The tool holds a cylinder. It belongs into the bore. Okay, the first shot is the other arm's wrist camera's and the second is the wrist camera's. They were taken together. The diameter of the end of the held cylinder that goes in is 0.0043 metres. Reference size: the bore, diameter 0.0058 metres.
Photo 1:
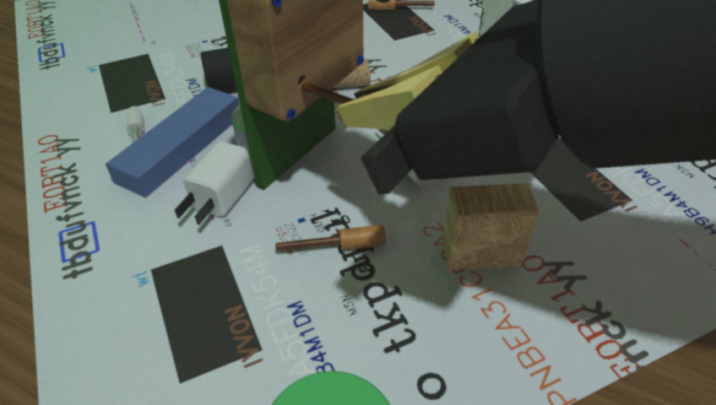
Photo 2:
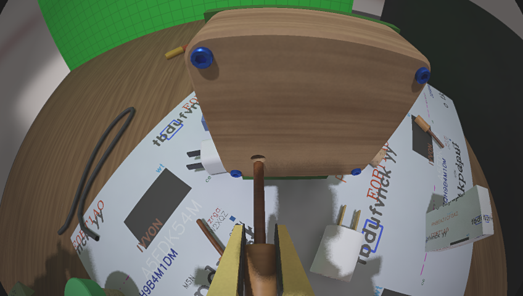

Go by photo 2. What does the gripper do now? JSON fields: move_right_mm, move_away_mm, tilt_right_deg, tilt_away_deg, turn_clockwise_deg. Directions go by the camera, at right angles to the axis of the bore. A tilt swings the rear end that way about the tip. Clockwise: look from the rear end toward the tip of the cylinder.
{"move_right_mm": -0.1, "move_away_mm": -2.6, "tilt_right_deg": -2, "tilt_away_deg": 1, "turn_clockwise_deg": 0}
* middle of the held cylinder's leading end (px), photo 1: (302, 85)
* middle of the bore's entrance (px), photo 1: (302, 81)
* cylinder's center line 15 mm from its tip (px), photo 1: (327, 94)
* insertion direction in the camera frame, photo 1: [-0.82, -0.40, 0.41]
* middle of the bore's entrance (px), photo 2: (258, 158)
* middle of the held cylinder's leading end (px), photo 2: (258, 162)
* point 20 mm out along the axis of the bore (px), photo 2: (256, 206)
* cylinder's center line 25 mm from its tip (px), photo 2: (259, 221)
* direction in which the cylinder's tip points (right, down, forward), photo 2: [-0.02, -0.82, 0.57]
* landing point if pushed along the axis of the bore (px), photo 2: (258, 162)
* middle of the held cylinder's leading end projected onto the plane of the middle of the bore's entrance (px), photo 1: (302, 85)

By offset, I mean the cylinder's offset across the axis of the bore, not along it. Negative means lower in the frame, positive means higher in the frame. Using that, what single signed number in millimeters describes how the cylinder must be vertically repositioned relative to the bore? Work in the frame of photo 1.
+1.9 mm

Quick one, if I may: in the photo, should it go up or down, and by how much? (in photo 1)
Up, 1.9 mm
